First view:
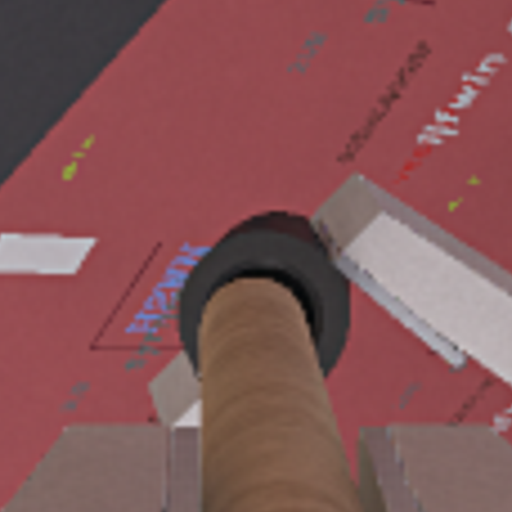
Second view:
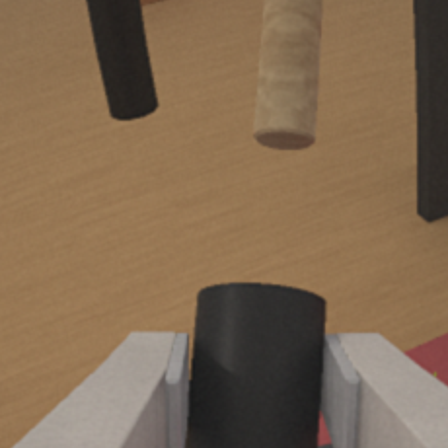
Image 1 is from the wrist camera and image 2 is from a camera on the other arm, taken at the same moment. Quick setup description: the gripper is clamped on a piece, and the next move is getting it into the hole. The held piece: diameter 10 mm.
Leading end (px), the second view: x=284, y=141
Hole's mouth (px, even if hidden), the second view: x=261, y=299

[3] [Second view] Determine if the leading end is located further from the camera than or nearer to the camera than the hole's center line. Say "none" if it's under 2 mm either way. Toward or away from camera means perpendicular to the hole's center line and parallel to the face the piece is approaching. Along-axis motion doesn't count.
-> none
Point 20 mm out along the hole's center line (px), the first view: x=252, y=341
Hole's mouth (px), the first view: x=263, y=317
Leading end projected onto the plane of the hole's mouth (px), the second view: x=273, y=302
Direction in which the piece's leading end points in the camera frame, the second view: [-0.09, 0.99, -0.11]

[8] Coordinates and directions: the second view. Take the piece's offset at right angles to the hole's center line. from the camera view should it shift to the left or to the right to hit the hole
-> to the left
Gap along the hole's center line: 26.7 mm
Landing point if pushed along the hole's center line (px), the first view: x=267, y=298
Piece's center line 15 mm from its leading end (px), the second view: x=289, y=57
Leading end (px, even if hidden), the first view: x=253, y=328
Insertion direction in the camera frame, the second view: [-0.08, 0.97, -0.22]
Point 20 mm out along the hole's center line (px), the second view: x=270, y=175

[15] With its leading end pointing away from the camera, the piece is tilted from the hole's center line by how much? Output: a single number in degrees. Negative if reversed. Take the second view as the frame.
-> 6

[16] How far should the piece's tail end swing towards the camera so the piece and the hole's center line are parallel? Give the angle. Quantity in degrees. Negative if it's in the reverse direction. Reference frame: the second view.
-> -6
